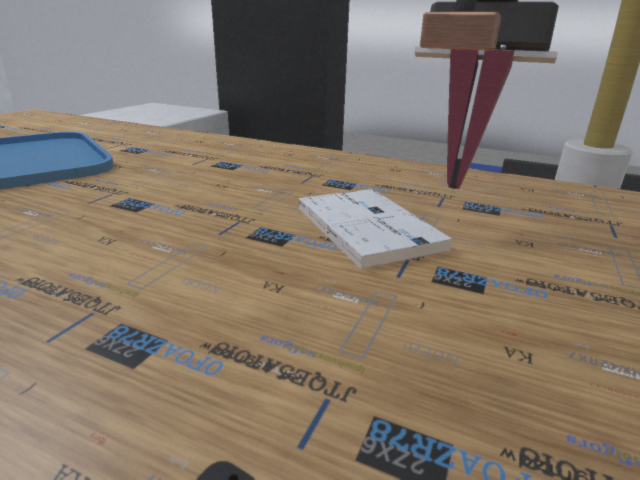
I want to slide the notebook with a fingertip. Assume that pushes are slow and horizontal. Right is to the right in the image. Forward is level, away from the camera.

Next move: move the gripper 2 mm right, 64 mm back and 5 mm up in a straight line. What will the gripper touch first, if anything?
Nothing
